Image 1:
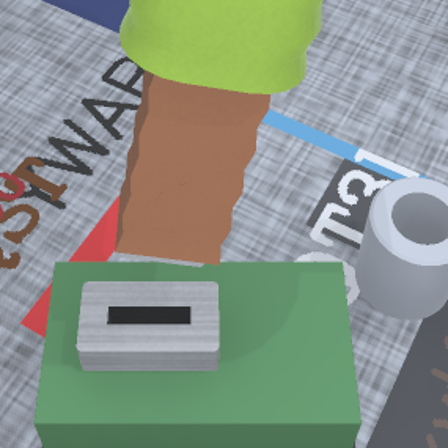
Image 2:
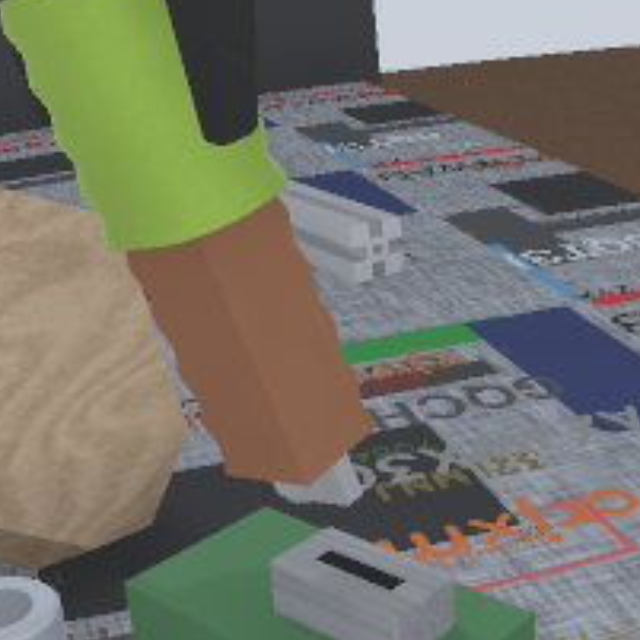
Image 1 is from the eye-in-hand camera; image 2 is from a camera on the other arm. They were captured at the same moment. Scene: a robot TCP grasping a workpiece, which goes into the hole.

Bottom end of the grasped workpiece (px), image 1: x=161, y=255
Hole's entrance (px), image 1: x=149, y=315
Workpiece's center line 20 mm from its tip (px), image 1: x=182, y=170
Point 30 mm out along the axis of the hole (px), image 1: x=139, y=225
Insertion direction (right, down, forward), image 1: [0.00, 0.66, 0.75]
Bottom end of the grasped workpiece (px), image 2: x=320, y=495
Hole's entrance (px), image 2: x=359, y=569
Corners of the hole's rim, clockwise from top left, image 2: x=314, y=558, x=330, y=549, x=406, y=580, x=391, y=590
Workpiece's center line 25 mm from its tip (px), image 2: x=253, y=341
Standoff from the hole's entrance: 1.4 cm
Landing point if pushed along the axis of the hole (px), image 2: x=327, y=576
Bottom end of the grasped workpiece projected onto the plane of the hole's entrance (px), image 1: x=164, y=293

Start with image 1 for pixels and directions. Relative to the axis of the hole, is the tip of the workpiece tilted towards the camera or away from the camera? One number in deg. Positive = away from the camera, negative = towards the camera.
-11

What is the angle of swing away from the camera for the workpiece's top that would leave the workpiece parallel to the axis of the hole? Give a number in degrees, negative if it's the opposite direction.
-11

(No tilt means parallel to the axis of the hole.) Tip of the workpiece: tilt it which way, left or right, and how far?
13° to the right

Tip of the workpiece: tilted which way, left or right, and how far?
13° to the left

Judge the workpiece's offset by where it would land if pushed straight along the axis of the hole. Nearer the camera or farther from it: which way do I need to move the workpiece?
Nearer the camera.

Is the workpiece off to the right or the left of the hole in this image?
The right

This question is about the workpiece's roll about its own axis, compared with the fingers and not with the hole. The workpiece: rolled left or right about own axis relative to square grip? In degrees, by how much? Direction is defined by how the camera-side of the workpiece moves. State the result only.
1° right
